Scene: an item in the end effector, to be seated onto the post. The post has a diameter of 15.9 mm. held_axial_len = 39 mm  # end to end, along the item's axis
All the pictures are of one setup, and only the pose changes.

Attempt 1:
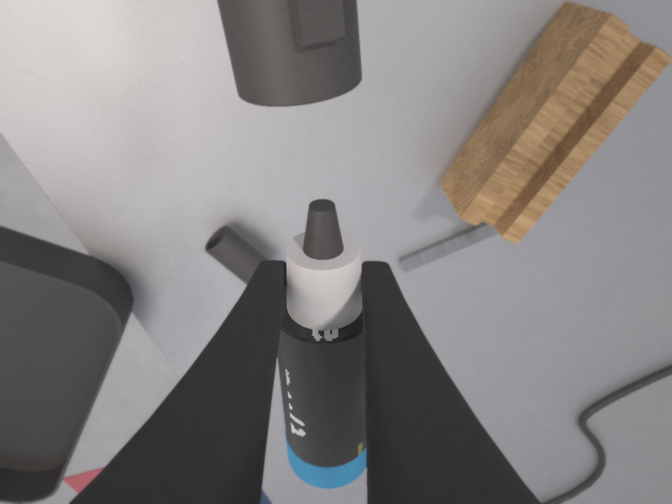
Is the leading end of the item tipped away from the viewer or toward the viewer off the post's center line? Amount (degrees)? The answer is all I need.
1° away
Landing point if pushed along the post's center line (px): [306, 205]
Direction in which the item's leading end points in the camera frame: [0.10, 0.81, 0.58]

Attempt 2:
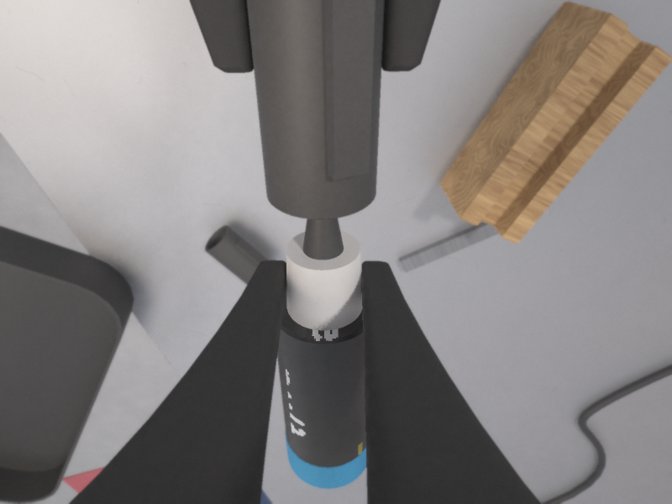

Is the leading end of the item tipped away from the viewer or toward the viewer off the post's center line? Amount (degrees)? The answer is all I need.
0°
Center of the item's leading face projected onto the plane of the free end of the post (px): [322, 205]
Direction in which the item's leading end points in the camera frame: [0.01, 0.82, 0.57]

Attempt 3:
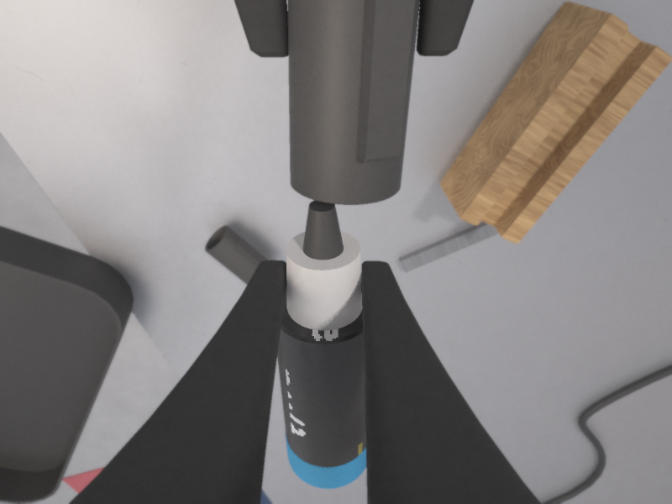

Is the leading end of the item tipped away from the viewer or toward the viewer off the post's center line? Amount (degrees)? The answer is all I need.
6° toward
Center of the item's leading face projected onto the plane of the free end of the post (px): [345, 204]
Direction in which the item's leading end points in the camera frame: [-0.03, 0.88, 0.48]

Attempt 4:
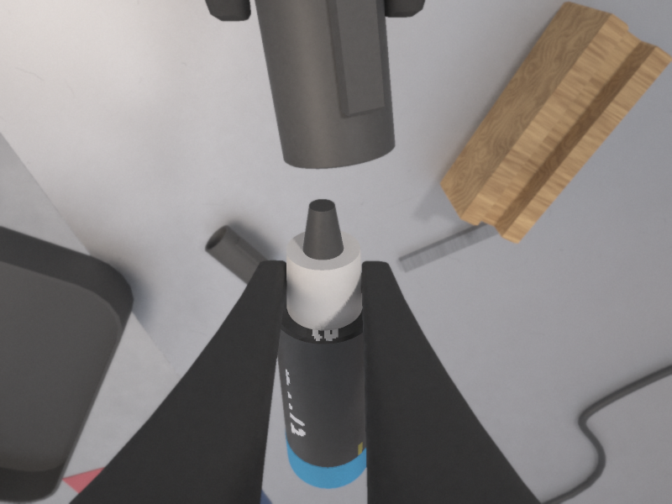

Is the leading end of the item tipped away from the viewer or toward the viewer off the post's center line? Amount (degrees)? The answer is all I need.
9° toward
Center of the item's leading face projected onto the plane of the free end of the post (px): [339, 200]
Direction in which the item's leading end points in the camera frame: [0.13, 0.89, 0.44]

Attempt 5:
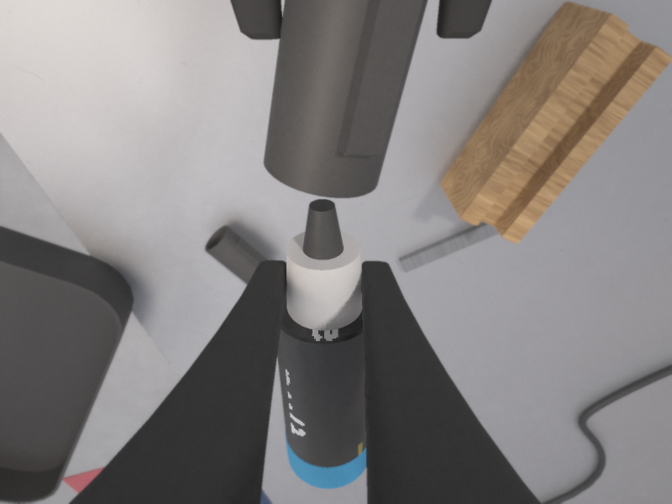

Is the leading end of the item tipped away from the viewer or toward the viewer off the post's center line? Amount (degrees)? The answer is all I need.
2° toward
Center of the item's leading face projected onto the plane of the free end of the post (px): [322, 211]
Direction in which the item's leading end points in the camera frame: [-0.20, 0.83, 0.52]

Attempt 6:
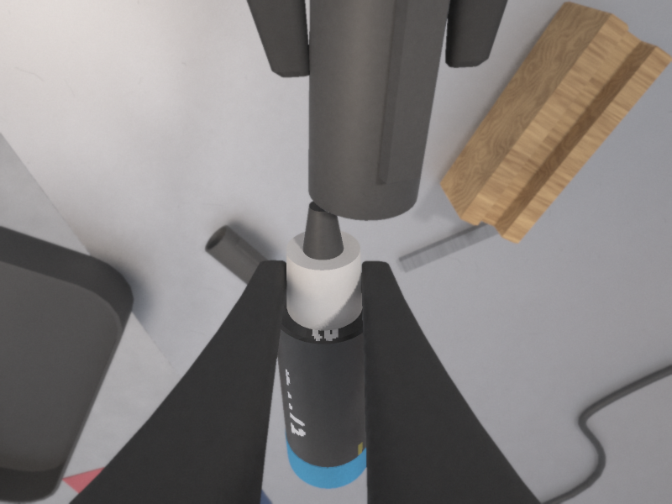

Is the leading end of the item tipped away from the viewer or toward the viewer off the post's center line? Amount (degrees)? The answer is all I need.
2° away
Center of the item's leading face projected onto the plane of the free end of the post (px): [362, 204]
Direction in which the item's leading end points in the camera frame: [-0.04, 0.80, 0.60]

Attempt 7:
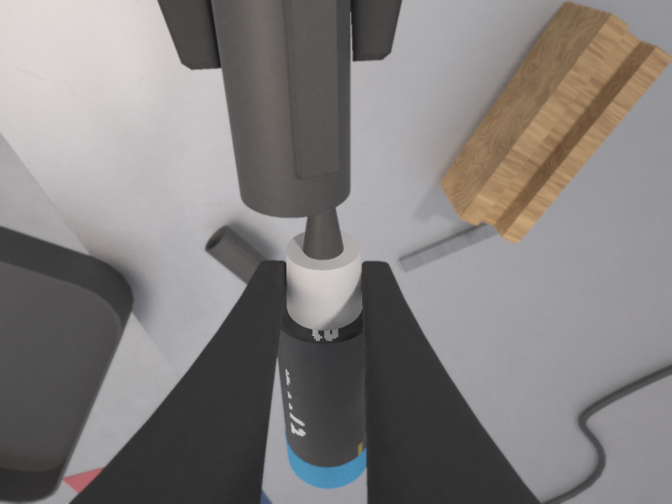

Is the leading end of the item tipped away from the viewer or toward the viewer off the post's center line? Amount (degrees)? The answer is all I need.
0°
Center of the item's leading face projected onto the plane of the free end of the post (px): [296, 206]
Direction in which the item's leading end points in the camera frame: [0.02, 0.82, 0.57]

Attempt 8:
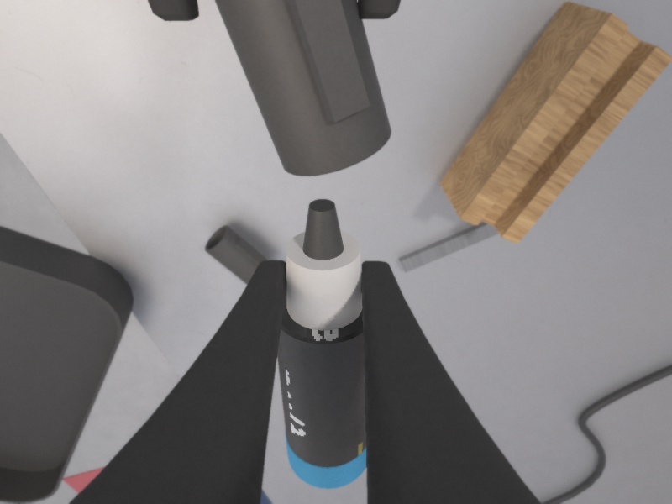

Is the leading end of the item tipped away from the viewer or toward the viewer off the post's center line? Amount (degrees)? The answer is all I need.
1° toward
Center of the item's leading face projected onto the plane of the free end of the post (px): [337, 201]
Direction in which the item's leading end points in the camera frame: [0.30, 0.79, 0.53]
